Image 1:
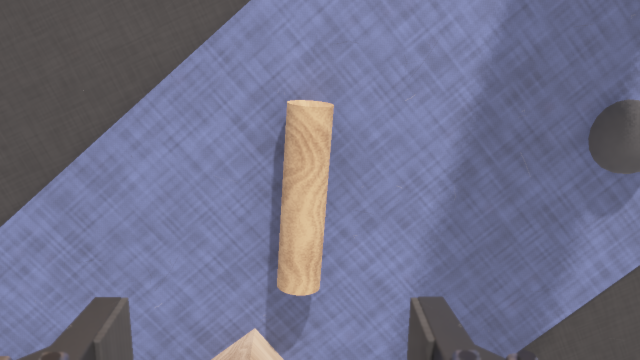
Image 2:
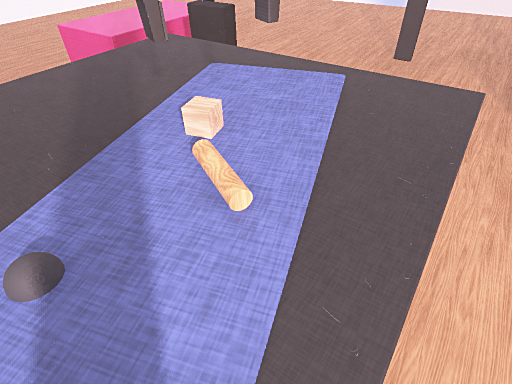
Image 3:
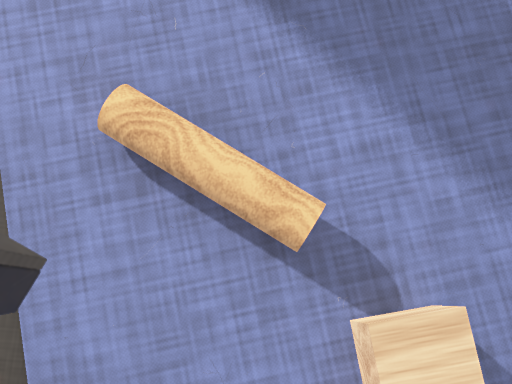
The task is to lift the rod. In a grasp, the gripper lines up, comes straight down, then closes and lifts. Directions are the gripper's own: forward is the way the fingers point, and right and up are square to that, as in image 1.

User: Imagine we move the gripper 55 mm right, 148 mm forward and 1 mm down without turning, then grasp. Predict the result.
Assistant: A finger hits the rod on the way in.

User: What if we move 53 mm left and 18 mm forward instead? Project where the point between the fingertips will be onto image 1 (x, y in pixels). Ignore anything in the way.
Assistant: (122, 301)

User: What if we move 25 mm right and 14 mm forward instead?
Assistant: (344, 306)

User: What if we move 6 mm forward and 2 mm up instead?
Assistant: (272, 313)
